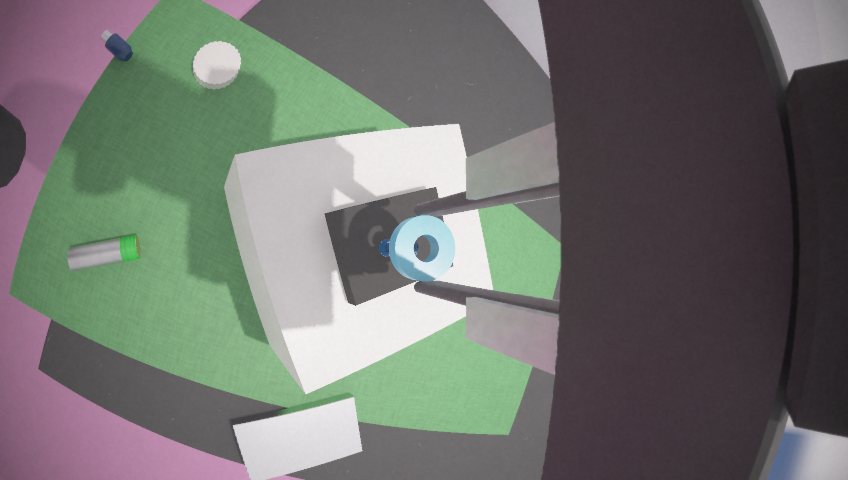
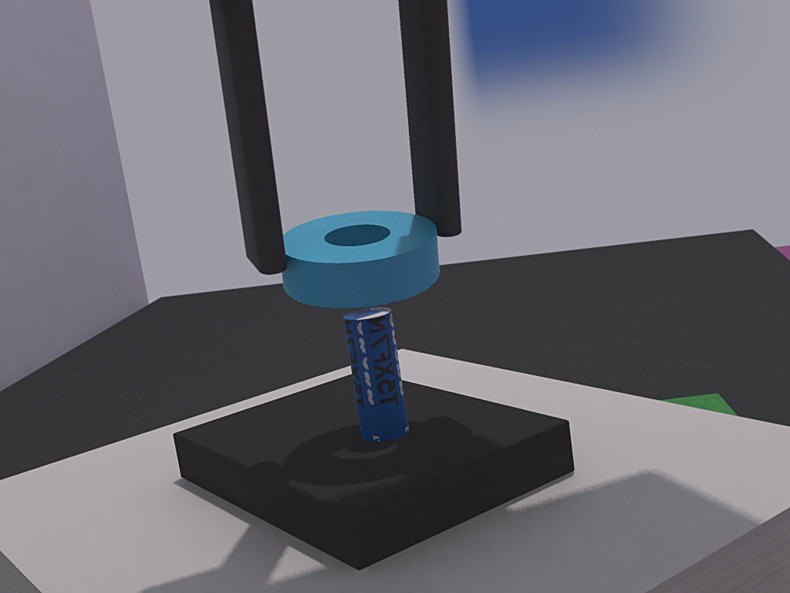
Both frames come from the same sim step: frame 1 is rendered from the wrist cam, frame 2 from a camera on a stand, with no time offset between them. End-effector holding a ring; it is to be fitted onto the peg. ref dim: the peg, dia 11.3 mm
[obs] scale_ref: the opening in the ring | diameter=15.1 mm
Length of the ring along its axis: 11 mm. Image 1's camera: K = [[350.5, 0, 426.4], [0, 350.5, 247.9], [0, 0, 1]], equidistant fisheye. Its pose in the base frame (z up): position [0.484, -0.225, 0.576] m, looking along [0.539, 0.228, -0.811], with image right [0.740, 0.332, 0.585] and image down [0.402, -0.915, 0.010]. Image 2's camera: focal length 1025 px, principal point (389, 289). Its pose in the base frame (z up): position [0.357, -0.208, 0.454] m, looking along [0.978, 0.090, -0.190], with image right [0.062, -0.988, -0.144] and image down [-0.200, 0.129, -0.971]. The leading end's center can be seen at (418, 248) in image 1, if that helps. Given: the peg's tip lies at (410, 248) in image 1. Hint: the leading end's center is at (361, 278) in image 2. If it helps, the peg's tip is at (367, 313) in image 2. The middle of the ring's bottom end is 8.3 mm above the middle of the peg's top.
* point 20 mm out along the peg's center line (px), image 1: (430, 248)
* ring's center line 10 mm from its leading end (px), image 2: (357, 237)
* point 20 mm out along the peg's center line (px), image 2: (354, 228)
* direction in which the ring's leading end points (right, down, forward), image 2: [0.09, 0.93, 0.37]
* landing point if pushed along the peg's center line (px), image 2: (367, 313)
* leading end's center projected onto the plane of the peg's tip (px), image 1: (410, 248)

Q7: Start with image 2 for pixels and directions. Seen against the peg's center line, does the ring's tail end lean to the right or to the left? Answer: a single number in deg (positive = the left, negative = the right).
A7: -3

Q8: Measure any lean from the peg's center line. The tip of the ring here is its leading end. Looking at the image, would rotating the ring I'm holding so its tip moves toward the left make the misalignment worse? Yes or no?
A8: Yes

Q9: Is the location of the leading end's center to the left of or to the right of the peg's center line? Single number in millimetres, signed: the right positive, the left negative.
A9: 0

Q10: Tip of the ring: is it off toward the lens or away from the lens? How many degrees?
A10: Away from the lens, 11°

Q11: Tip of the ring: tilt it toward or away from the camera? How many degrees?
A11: Toward, 11°

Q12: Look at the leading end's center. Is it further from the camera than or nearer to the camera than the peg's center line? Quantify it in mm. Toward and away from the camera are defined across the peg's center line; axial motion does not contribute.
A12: 0 mm
